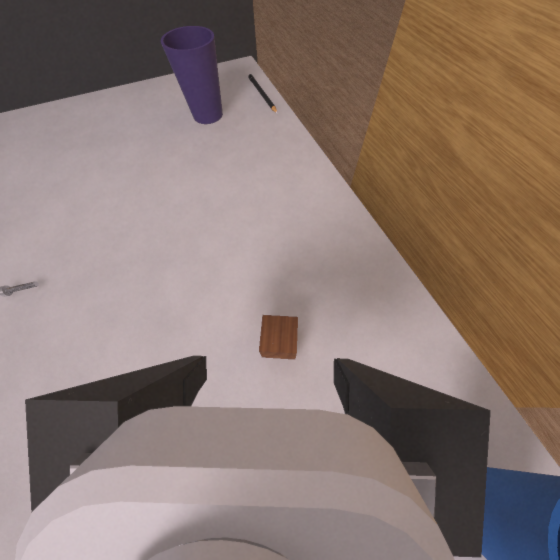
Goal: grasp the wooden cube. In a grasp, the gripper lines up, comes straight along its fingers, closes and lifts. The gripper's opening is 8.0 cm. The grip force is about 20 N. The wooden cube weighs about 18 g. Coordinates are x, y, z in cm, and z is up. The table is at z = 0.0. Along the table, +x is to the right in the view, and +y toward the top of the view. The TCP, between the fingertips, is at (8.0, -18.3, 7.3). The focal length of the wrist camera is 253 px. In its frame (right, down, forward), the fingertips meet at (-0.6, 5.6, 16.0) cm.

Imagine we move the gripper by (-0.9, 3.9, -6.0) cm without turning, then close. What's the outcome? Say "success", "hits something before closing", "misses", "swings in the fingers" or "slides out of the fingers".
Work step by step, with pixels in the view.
Open fingertips: (220, 332) and (308, 333)
Their height above the table: 1.3 cm
Way in: clear.
The fingers overlap it by 2.5 cm from their tips.
Width at the pads: 3.0 cm
Once gripped, the pads press on it head-on.
Weight: about 18 g
Center of mass: (279, 337)
The pads can hold that.
Answer: success
